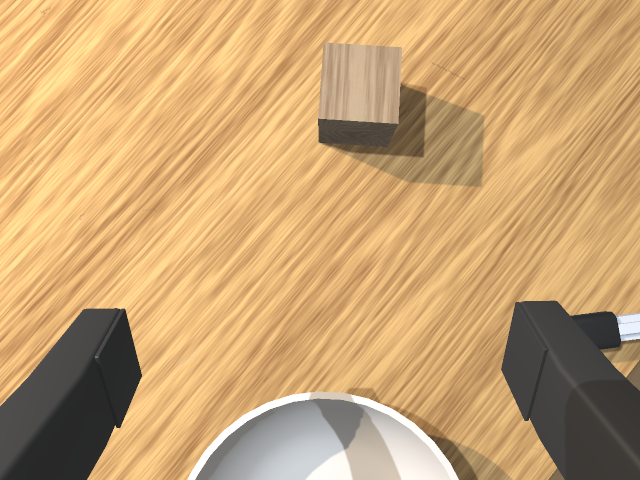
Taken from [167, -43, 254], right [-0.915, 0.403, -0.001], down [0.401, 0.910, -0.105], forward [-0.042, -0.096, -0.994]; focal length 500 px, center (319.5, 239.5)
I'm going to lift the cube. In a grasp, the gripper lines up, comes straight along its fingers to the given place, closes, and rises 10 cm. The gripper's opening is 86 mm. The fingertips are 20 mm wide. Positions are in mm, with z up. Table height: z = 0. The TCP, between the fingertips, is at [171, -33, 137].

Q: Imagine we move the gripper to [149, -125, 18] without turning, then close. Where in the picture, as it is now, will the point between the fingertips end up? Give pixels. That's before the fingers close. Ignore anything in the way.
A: [285, 122]

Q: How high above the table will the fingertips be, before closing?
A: 18 mm

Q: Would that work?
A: No

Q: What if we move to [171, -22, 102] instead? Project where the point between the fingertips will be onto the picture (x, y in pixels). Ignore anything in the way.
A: [334, 360]

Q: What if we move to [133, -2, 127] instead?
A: [509, 387]
